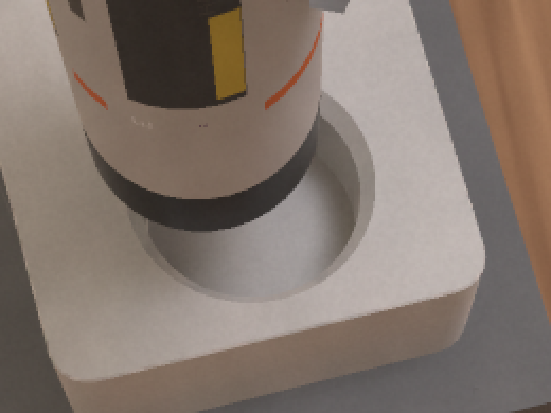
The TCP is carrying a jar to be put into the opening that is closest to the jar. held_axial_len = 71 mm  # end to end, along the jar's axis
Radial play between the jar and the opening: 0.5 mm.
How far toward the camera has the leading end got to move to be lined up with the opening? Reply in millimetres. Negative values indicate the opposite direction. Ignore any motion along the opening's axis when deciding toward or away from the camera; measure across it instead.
+1.2
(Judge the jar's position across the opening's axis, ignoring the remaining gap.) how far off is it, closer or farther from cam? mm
farther, 1.2 mm
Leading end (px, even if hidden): (204, 130)
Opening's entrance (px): (250, 184)
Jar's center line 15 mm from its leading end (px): (193, 45)
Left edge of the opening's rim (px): (138, 190)
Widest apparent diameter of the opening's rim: 223 px
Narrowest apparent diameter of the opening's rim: 206 px
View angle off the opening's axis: 35°
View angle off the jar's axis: 36°
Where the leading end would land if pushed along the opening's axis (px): (209, 178)
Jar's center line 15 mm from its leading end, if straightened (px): (195, 41)
